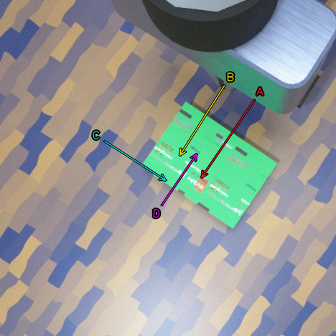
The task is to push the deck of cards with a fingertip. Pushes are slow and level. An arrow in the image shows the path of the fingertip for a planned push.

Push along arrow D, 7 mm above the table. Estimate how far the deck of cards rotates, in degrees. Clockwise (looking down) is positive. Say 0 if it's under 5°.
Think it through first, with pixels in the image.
The push goes from (161, 205) to (196, 154).
In the image, it goes mostly up.
The center of mass is at (210, 166).
The push's line passes left of the center of mass.
Pushing up, left of the center of mass, turns it clockwise.
Answer: 17
